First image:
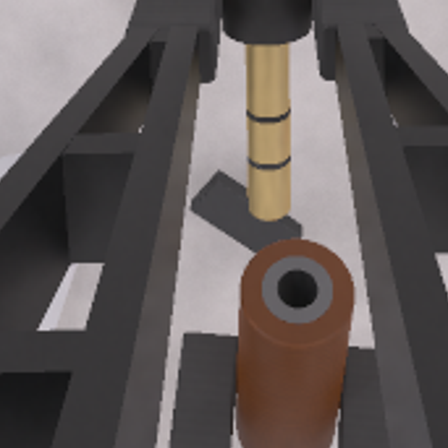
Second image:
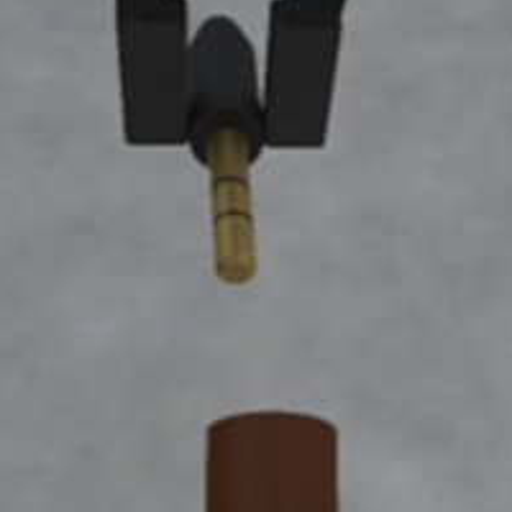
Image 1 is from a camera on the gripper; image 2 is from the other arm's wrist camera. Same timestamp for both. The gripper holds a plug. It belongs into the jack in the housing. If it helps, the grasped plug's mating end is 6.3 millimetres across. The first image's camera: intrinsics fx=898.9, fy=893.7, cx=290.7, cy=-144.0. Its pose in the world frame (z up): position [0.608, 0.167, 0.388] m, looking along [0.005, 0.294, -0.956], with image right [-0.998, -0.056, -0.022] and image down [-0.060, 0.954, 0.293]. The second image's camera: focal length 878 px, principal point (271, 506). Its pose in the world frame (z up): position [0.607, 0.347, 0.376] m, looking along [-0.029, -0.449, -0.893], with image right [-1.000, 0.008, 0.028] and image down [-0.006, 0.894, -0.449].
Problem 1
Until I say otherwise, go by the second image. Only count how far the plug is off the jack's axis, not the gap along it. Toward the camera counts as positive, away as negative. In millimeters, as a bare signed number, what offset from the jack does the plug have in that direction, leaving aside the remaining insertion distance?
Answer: 2.5

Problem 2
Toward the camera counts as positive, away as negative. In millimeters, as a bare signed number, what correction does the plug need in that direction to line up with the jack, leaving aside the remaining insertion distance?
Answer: -2.5

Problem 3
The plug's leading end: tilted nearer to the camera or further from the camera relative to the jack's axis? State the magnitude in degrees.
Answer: Nearer, 19 deg

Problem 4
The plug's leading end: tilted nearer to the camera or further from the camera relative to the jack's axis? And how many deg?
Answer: Nearer, 19 deg

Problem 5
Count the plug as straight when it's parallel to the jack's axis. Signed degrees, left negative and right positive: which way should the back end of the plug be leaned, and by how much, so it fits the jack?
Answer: +4°

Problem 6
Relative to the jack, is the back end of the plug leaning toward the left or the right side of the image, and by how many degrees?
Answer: Toward the left side, 4 degrees
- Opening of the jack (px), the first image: (297, 288)
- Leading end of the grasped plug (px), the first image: (269, 211)
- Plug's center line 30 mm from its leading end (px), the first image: (267, 26)
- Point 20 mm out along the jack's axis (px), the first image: (304, 213)
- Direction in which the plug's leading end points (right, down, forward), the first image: [0.01, 0.97, 0.23]
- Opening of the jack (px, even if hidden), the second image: (271, 430)
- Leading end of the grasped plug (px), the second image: (236, 273)
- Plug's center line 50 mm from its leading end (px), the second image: (221, 67)
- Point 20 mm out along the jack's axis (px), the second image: (271, 302)
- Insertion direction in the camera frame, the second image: [0.00, 0.98, -0.20]
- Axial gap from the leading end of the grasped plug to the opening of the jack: 23.3 mm
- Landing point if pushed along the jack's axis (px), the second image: (235, 425)
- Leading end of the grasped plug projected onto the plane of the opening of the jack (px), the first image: (264, 301)
